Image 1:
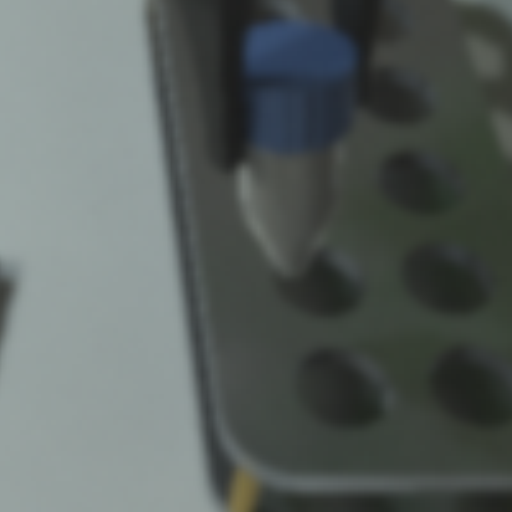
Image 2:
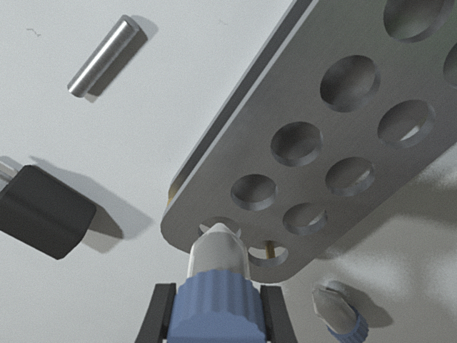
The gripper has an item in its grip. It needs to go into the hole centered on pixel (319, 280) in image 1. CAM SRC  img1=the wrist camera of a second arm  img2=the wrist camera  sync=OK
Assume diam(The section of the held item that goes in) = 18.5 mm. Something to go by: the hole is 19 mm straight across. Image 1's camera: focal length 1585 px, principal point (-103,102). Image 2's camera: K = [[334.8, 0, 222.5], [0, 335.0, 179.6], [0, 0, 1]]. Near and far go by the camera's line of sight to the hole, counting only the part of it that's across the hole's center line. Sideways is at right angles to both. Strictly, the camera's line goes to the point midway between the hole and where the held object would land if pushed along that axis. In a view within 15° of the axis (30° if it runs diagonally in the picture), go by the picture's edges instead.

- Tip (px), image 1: (291,268)
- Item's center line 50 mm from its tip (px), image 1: (290,61)
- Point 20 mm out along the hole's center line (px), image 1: (334,220)
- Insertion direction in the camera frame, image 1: [0.04, 0.69, 0.73]
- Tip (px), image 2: (219,228)
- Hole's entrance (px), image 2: (254,193)
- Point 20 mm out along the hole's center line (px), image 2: (257,228)
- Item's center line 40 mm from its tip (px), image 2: (217,311)
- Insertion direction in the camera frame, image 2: [0.02, -0.60, 0.80]
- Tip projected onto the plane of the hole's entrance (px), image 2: (220,198)
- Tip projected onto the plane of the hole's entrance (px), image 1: (279,318)
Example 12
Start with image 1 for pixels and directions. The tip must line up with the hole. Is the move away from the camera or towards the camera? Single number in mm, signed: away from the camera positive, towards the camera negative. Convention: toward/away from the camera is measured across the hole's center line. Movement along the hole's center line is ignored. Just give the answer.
12.5
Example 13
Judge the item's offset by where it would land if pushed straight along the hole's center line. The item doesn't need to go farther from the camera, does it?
Yes, it does.
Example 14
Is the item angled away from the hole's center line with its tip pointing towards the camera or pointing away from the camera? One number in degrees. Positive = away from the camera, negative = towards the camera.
-9
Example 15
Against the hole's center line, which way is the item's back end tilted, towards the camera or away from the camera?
Away
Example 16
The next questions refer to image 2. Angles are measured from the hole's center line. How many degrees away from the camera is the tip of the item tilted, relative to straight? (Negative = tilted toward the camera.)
13°
